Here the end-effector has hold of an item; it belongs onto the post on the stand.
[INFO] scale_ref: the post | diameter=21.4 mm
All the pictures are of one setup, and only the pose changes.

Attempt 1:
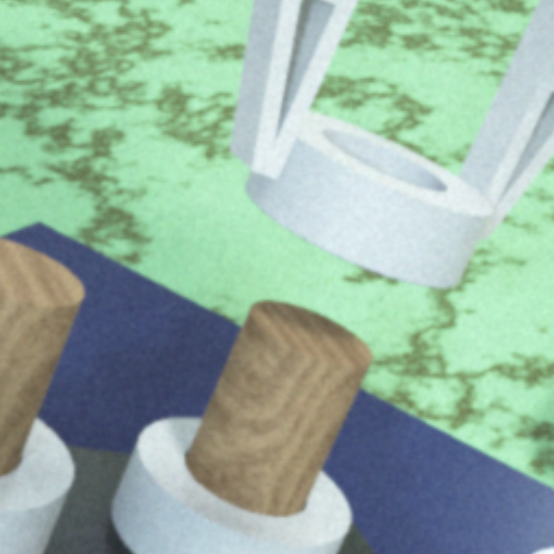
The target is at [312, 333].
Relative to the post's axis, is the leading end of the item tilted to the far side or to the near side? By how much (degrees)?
Near side, 2 degrees
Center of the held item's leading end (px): [352, 232]
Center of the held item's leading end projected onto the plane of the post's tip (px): [312, 321]

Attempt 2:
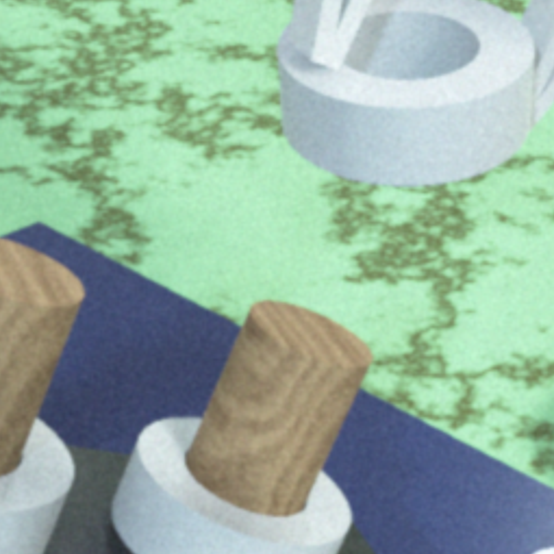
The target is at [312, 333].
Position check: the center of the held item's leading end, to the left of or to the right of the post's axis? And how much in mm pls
Left, 0.2 mm
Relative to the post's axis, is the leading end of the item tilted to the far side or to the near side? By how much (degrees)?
Far side, 22 degrees
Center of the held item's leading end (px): [405, 121]
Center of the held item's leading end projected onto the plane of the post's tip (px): [310, 333]

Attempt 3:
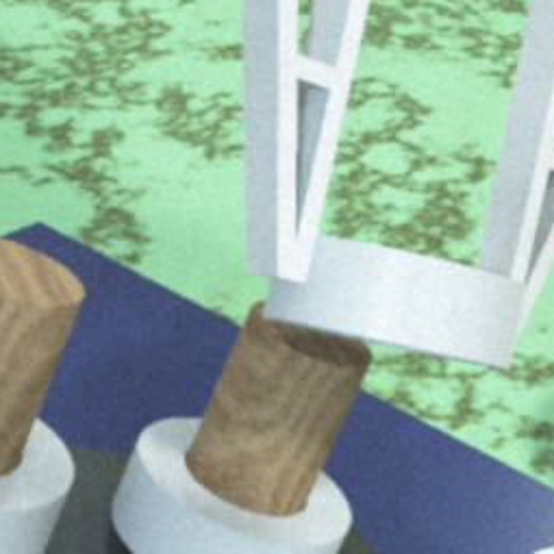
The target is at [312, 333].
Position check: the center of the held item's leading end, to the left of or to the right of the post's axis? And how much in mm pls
Right, 11.1 mm
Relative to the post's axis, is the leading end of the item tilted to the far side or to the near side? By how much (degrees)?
Near side, 20 degrees
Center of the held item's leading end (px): [385, 344]
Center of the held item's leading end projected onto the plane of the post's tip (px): [364, 389]

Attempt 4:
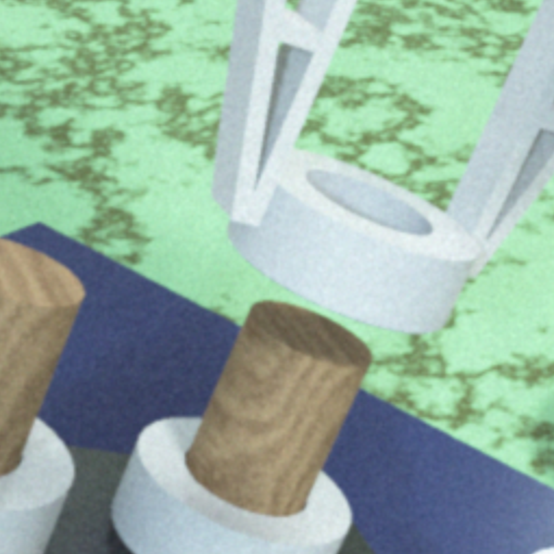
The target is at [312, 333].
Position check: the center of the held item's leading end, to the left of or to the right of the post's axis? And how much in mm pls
Left, 0.2 mm
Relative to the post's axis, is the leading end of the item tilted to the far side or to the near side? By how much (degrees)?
0 degrees
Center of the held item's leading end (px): [337, 274]
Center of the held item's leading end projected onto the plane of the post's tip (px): [311, 332]

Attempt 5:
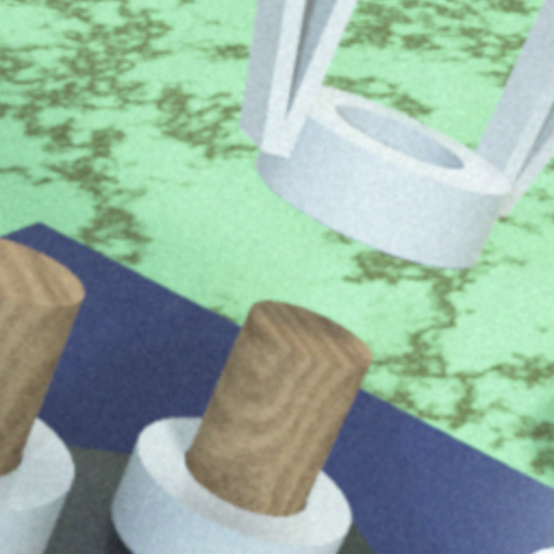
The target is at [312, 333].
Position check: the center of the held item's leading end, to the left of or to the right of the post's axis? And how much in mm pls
0.0 mm
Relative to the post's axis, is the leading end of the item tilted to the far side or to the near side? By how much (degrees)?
0 degrees
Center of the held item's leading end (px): [366, 211]
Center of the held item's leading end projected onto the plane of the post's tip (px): [312, 333]

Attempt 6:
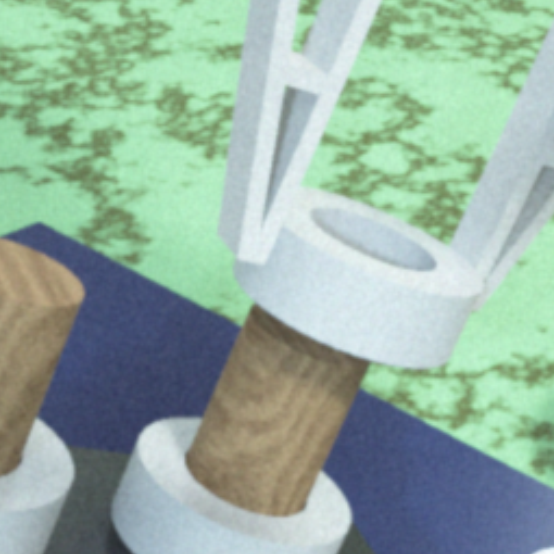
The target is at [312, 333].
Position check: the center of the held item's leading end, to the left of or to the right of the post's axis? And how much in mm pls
Right, 3.0 mm
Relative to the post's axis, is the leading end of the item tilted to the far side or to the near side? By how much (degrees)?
0 degrees
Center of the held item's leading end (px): [342, 310]
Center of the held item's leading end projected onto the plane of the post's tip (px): [329, 338]

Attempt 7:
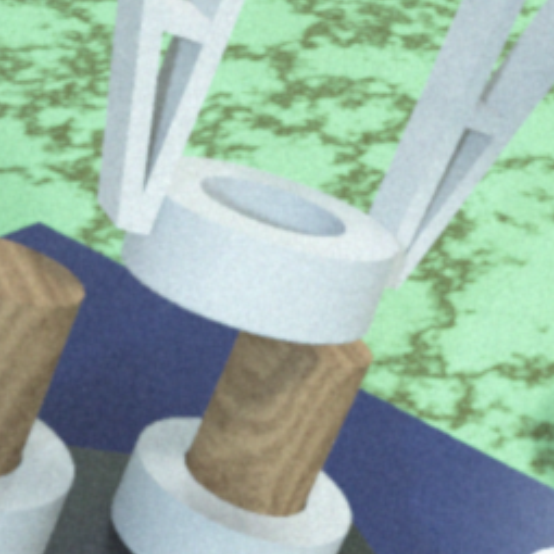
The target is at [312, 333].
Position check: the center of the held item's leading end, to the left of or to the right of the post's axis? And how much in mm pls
Left, 11.8 mm
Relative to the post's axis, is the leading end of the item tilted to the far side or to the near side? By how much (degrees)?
Near side, 1 degree
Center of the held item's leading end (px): [247, 287]
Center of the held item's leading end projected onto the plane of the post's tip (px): [224, 341]

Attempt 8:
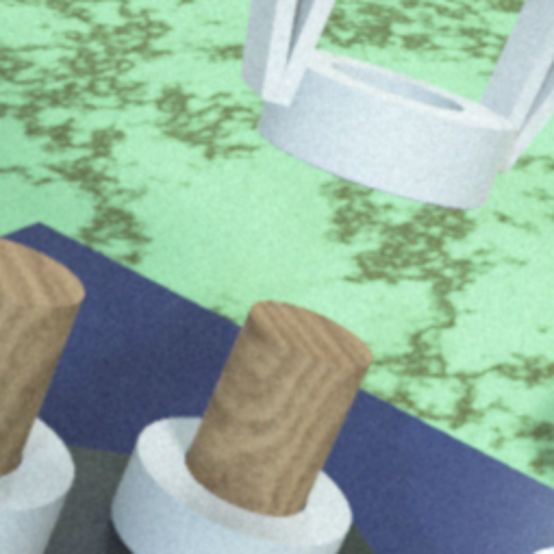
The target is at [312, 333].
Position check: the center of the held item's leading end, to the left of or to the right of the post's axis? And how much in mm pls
Left, 2.1 mm
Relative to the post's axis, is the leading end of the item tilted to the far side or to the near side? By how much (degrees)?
Near side, 3 degrees
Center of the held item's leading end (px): [372, 165]
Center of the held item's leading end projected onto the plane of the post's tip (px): [302, 321]
